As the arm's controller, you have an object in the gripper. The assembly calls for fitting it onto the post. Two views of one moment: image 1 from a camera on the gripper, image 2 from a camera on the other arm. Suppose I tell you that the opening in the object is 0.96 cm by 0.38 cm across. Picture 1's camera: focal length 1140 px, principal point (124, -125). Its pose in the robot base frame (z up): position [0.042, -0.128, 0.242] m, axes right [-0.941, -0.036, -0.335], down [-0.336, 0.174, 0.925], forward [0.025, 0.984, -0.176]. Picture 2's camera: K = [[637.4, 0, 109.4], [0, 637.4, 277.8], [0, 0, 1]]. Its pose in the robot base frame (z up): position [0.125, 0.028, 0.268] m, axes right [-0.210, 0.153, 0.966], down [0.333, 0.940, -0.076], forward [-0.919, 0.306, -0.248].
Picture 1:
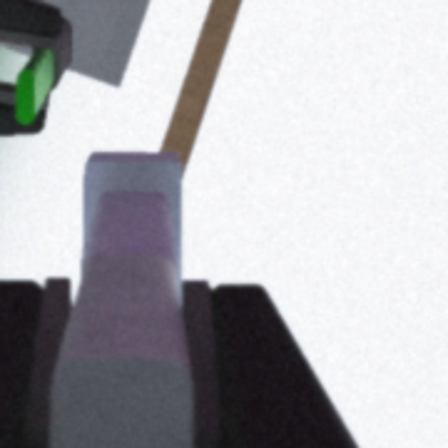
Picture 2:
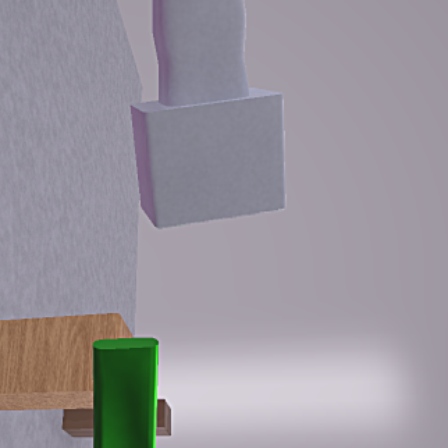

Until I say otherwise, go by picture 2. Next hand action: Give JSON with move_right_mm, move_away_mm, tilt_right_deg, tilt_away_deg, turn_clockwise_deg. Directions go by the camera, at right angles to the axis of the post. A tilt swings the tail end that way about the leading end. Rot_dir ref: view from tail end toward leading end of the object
{"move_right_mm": -11.2, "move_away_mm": -20.9, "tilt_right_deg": 7, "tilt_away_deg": 2, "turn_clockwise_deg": 0}
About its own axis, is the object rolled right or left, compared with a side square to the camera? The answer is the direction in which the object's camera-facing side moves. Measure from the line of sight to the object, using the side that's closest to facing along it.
right
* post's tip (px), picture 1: (25, 97)
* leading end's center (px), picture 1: (133, 217)
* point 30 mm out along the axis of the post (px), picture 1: (2, 134)
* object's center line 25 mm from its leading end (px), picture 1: (131, 246)
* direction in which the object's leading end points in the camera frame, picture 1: [0.02, 0.15, 0.99]
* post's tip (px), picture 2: (125, 343)
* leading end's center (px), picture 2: (209, 208)
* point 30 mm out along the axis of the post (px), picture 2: (129, 111)
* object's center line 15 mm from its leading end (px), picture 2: (203, 109)
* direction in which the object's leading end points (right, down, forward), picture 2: [0.12, 0.93, 0.35]
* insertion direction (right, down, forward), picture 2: [0.00, 0.94, 0.34]
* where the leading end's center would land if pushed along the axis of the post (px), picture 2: (205, 290)
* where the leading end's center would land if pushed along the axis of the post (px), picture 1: (134, 194)
